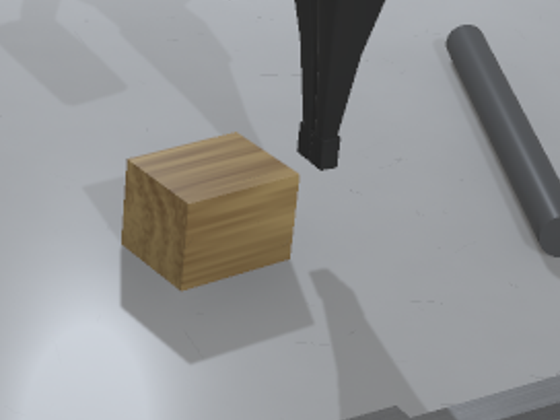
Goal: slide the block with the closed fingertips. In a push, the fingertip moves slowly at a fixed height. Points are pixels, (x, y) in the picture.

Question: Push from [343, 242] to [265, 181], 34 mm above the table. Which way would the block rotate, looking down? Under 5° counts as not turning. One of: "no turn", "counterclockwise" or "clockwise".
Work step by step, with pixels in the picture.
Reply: In the picture, it goes mostly left.
The center of mass is at [209, 209]. Projected to the push's height, it's at [212, 179].
The push's line passes above the center of mass.
Pushing left, above the center of mass, turns it counterclockwise.
Answer: counterclockwise
